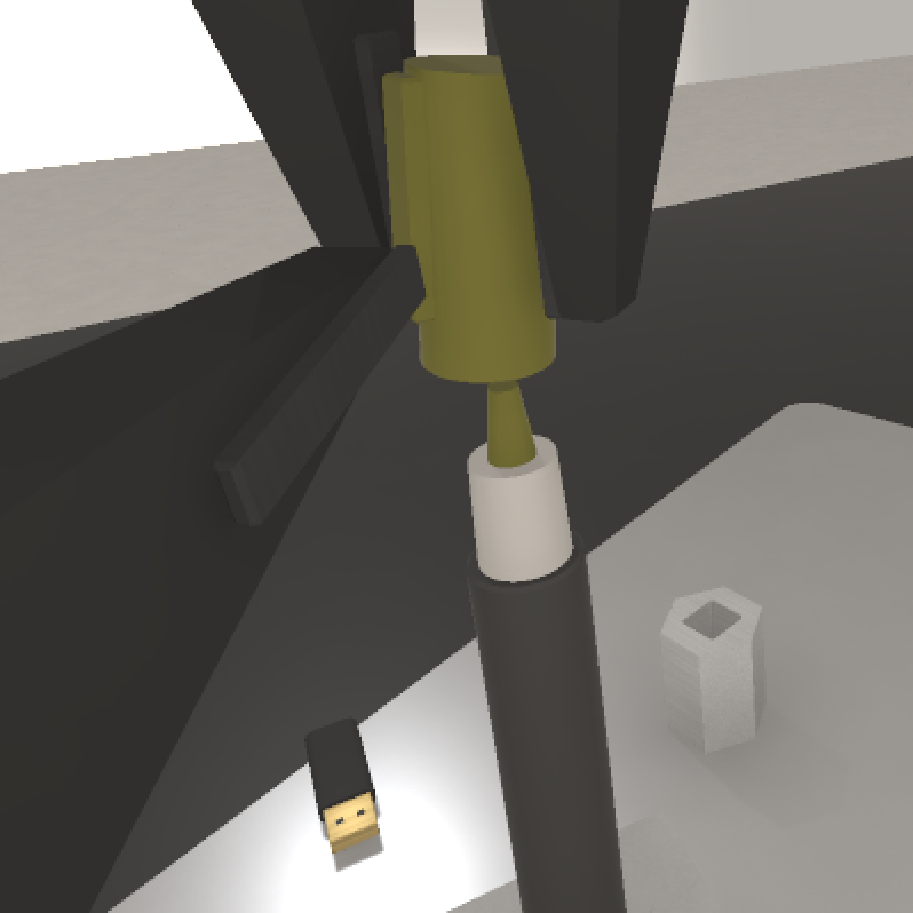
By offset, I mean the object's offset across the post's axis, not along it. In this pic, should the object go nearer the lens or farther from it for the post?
Farther
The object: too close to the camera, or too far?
Too close
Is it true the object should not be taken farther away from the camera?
No
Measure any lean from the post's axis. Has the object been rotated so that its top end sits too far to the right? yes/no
yes
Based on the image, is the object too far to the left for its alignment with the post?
Yes
